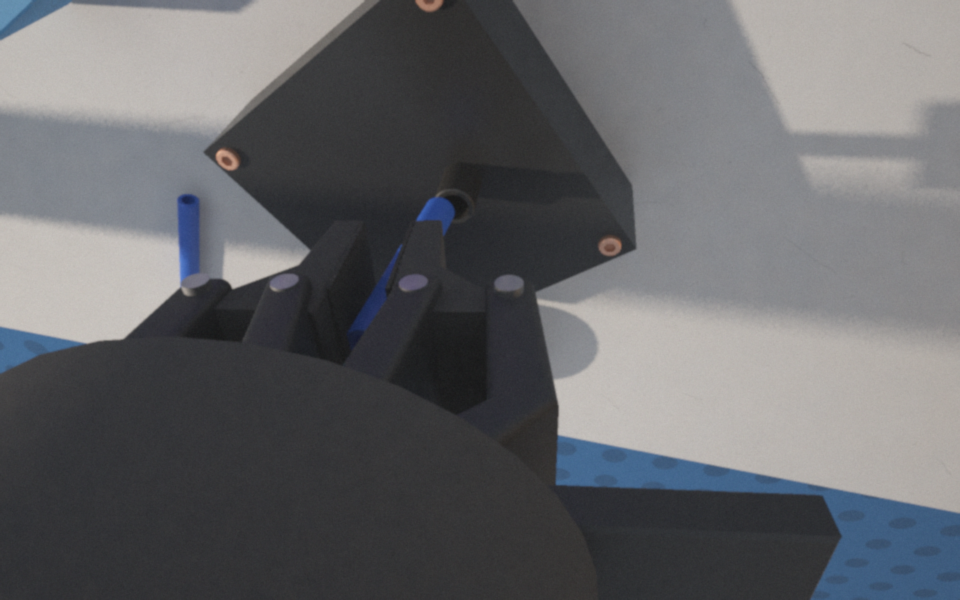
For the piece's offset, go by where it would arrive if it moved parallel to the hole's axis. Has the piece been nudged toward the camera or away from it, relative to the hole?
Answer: Toward it

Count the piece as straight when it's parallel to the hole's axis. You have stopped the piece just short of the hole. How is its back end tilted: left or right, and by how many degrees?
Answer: Left, 6.2°

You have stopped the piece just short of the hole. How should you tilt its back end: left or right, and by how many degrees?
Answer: Right, 6.2°

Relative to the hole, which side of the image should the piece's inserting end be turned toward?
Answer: Left

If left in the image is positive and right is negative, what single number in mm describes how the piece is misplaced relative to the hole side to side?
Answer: +3.1 mm

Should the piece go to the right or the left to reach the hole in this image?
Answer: The right
